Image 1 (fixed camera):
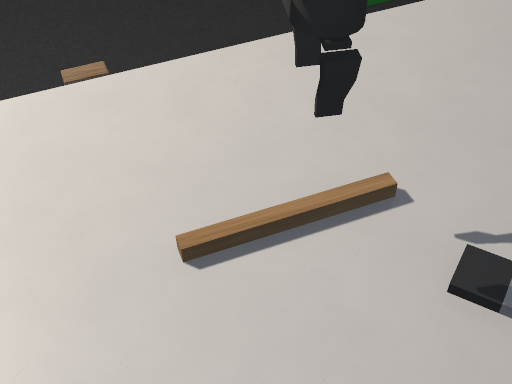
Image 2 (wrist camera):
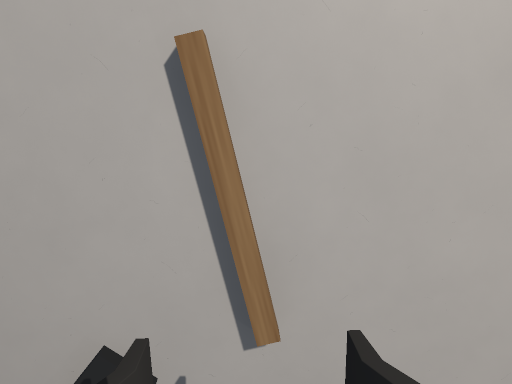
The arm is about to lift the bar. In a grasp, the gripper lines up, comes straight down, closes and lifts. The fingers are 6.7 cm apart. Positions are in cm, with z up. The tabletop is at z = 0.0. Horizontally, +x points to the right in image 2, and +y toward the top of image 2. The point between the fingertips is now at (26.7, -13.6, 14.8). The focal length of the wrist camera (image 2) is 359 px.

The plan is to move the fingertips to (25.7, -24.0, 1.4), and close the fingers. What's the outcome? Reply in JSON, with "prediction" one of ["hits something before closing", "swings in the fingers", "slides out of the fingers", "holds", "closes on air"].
{"prediction": "closes on air"}
